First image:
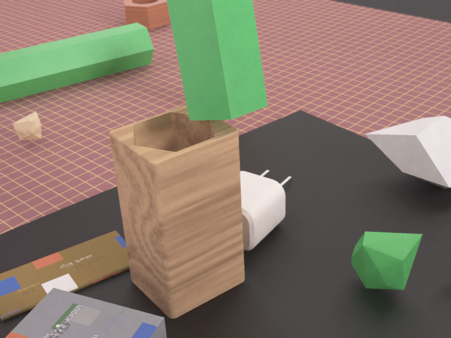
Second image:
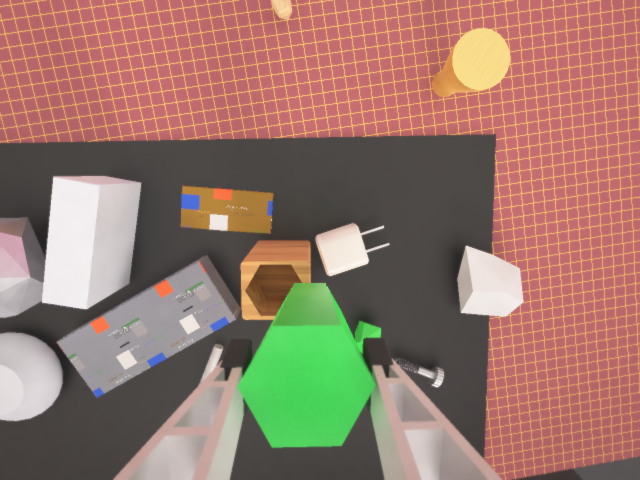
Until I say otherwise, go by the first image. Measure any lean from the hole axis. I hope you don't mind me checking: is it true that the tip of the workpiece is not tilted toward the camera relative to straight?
No
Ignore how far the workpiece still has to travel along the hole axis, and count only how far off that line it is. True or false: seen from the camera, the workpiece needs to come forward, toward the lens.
True
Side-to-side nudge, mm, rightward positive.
-21 mm
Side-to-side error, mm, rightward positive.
21 mm
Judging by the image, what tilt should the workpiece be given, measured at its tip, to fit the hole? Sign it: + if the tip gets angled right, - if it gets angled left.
-6°
